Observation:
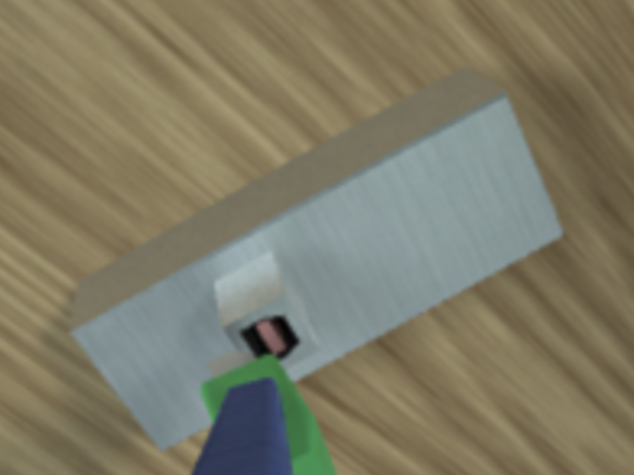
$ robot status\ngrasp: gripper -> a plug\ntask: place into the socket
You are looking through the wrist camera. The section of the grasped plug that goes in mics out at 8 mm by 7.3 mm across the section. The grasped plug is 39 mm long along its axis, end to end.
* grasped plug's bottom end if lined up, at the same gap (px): (276, 356)
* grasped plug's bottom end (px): (236, 373)
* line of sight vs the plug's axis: 25°
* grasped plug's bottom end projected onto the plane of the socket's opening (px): (232, 356)

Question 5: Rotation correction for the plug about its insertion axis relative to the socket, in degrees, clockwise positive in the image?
-9
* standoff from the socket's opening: 5.8 mm

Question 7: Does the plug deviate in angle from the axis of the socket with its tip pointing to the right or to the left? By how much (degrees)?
Unclear from this view: probably between 32° left and 1° right. A closer look or another angle would help.

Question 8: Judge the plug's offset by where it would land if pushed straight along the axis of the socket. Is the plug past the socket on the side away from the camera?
Yes

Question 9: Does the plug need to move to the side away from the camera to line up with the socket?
No
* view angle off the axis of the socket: 29°

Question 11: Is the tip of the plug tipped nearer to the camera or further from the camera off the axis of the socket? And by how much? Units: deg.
Hard to tell from this view: somewhere between 9° nearer and 24° further. A closer look or another angle would help.
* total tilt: 10°
